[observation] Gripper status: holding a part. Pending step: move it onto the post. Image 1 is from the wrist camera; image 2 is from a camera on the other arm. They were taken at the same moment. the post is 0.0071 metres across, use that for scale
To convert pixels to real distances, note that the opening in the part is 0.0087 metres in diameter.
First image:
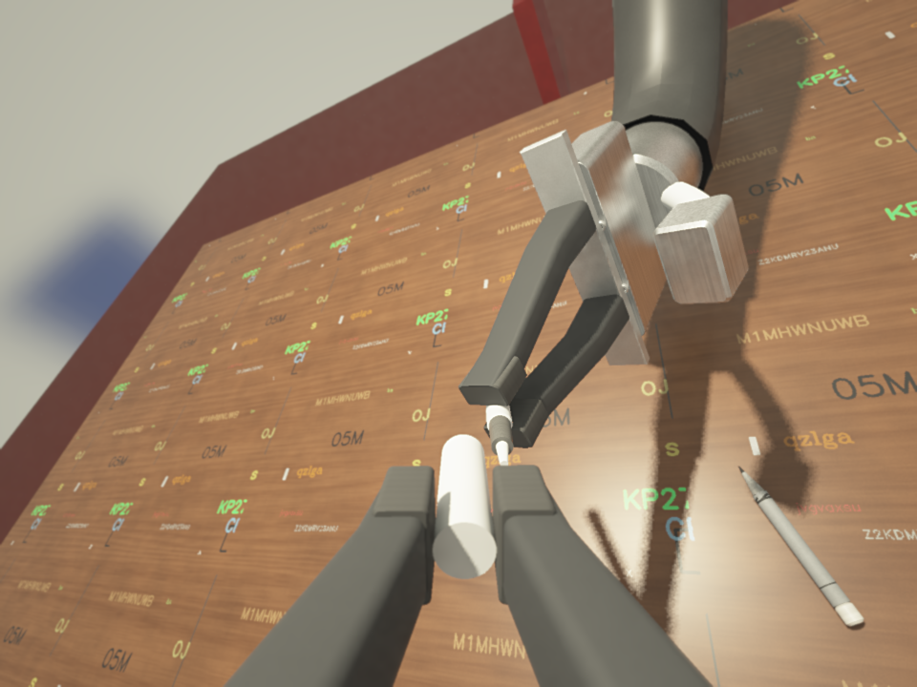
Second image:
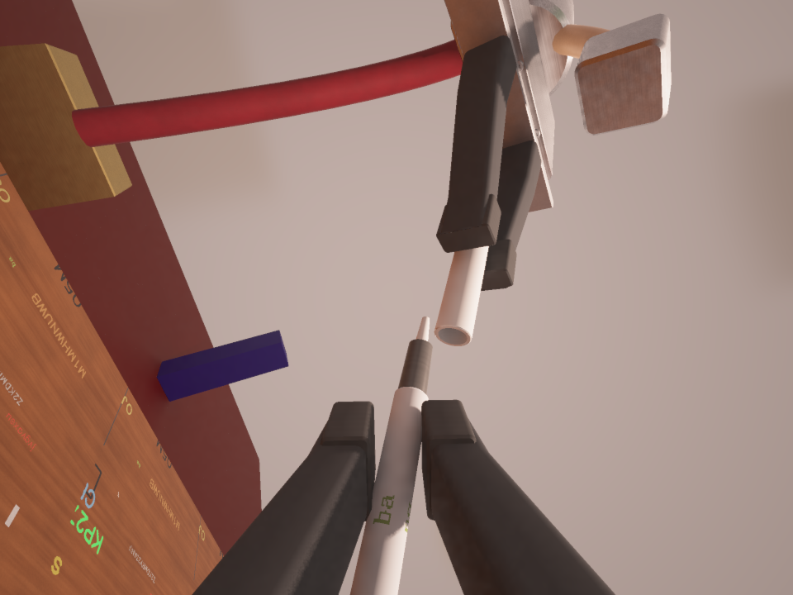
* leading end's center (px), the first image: (463, 454)
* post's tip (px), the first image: (504, 464)
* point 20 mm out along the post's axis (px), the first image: (509, 511)
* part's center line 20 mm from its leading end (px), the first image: (463, 492)
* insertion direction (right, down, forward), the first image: [0.04, -0.27, 0.96]
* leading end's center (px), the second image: (452, 336)
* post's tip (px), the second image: (425, 318)
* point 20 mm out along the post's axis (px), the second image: (435, 269)
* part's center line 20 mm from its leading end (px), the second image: (463, 285)
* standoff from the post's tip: 1.3 mm
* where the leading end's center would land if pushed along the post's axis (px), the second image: (452, 340)
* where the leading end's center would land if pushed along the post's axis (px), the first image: (463, 451)

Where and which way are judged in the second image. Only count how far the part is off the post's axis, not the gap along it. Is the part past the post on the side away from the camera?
Yes

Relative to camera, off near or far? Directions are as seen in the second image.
Far

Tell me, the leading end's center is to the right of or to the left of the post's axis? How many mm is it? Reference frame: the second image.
8.2 mm right

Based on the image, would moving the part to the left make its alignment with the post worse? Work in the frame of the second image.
No

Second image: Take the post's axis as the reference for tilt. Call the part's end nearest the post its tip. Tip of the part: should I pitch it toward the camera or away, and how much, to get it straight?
Toward, 4°

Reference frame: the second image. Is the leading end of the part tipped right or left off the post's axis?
left

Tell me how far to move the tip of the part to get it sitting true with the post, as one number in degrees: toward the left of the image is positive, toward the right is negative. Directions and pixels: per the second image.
-4°
